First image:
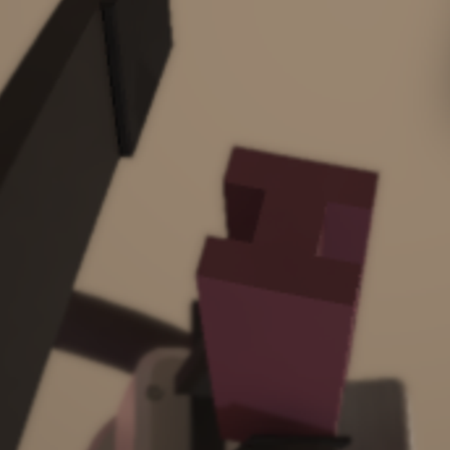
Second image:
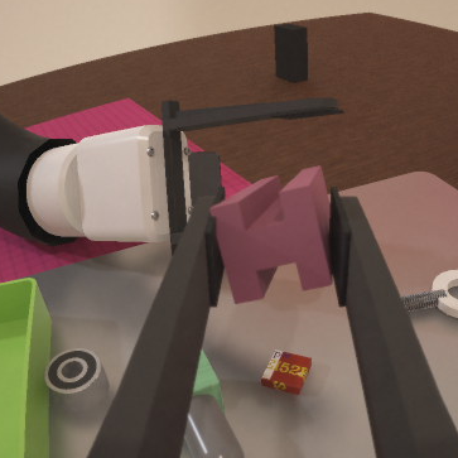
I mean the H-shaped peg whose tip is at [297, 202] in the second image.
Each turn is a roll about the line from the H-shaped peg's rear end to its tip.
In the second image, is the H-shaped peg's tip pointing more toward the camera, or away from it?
Away
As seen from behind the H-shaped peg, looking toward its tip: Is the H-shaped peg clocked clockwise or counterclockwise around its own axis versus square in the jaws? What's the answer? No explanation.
Counterclockwise
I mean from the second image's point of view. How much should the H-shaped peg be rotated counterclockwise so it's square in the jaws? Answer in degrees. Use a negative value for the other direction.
-14
